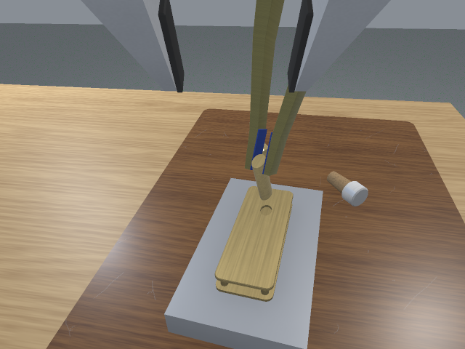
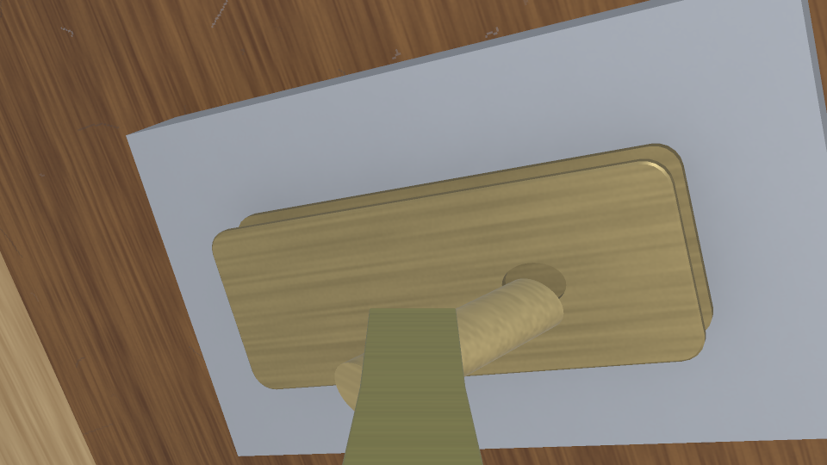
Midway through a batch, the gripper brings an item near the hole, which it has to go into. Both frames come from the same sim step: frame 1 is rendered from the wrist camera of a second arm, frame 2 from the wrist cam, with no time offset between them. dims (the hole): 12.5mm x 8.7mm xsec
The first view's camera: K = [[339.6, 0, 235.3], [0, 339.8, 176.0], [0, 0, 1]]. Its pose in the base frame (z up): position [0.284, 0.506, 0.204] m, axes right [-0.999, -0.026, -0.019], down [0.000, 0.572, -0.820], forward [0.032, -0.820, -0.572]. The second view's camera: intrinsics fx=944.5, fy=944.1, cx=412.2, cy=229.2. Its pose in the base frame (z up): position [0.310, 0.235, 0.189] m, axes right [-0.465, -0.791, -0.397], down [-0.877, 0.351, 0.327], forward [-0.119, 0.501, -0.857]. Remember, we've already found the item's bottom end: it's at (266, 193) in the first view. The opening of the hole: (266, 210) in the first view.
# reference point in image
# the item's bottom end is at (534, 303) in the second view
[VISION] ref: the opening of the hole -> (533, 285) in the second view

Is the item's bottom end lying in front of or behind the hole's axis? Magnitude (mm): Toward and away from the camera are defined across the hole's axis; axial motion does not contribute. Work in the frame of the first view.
Behind, 4.4 mm

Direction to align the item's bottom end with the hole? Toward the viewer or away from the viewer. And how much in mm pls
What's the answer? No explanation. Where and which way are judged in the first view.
Toward, 4.4 mm

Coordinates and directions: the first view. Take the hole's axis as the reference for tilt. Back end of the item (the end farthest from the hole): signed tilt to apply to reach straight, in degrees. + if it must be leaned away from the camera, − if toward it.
19°

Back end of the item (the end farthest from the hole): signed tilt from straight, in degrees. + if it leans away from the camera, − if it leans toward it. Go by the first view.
-19°

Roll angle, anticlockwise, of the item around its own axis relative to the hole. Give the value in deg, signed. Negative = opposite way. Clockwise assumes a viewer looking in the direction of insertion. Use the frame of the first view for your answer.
-17

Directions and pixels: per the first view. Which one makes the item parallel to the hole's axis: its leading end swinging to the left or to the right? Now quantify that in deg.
Left, 8°

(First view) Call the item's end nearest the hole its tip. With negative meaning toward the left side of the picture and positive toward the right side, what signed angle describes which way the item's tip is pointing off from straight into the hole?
+8°
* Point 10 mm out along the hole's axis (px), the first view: (266, 199)
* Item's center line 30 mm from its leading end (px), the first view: (260, 169)
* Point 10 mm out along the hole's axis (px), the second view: (517, 306)
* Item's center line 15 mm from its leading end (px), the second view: (476, 333)
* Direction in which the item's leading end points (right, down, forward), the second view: [0.70, -0.27, 0.66]
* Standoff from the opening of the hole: 12.4 mm
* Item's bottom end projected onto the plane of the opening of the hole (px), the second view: (554, 276)
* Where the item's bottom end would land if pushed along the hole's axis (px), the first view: (265, 206)

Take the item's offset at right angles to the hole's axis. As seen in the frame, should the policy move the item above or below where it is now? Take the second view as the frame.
Below

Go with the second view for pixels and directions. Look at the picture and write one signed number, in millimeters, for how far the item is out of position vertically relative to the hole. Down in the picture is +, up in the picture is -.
-2.4 mm
